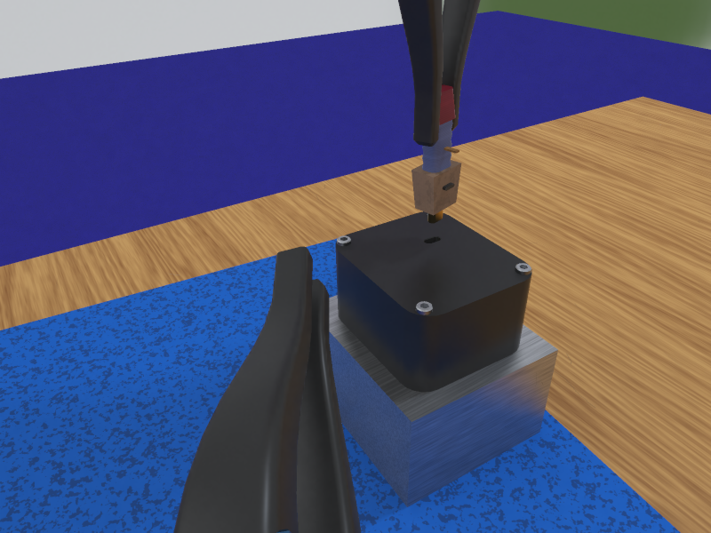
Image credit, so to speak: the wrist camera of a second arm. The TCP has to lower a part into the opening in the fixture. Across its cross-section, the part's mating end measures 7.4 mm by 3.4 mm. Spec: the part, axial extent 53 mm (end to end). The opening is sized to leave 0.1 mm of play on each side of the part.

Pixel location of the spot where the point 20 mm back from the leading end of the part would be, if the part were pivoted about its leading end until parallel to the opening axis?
[438, 174]
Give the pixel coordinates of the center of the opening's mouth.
[432, 239]
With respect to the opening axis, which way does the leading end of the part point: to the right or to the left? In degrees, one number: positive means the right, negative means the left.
2
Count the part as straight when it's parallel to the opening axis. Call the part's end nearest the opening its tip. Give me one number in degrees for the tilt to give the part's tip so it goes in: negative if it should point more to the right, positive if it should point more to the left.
+2°
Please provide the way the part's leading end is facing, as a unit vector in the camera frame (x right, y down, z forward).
[0.05, 0.84, 0.55]
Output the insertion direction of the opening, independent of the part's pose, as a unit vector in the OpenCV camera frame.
[0.02, 0.84, 0.54]
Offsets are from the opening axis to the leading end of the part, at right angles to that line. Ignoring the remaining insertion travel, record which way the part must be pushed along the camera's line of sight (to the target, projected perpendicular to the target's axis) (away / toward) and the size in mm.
Away, 3.4 mm
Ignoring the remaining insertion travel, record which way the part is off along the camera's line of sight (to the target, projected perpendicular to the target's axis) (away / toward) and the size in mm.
Toward, 3.4 mm
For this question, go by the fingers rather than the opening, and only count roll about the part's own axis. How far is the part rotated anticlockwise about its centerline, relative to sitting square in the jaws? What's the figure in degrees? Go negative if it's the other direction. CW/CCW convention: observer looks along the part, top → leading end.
-15
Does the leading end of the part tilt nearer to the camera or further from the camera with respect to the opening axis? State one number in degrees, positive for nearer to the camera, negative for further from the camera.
-1
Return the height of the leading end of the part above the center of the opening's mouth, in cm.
1.13 cm
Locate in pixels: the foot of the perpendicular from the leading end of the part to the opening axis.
[434, 215]
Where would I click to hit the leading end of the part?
[435, 219]
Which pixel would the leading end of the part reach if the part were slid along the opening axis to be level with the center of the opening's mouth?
[433, 243]
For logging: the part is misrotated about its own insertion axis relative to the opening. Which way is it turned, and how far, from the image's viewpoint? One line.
counterclockwise 13 degrees
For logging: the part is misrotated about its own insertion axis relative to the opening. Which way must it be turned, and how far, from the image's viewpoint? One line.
clockwise 13 degrees
